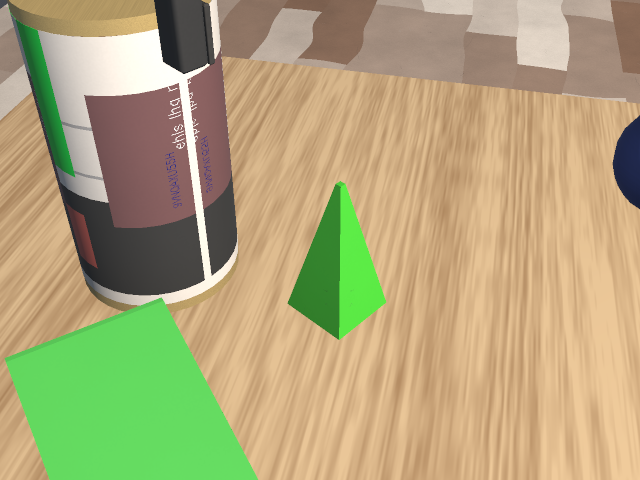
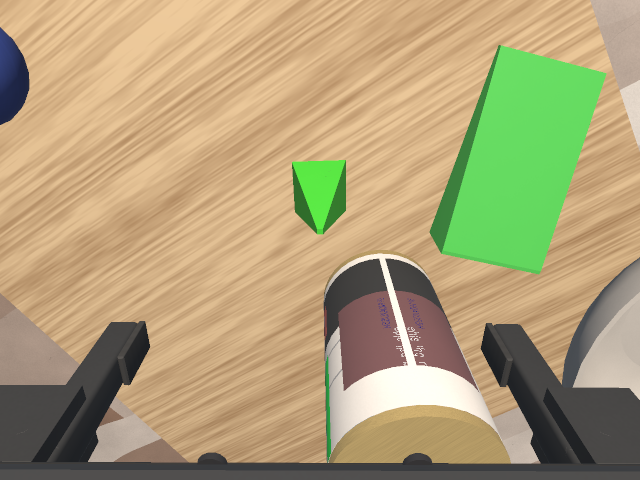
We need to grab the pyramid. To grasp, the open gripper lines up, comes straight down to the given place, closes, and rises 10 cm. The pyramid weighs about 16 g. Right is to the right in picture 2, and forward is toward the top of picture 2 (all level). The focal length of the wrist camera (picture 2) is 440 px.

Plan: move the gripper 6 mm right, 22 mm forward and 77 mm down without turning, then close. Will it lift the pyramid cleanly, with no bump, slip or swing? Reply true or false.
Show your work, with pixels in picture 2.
Open fingertips: [216, 182] and [445, 184]
Their height above the table: 45 mm
Way in: clear.
Between the pads: nothing. They close 7 mm to the side of it.
Answer: false

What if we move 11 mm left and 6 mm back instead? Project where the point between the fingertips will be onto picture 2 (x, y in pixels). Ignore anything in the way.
[279, 351]

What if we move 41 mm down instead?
[316, 267]
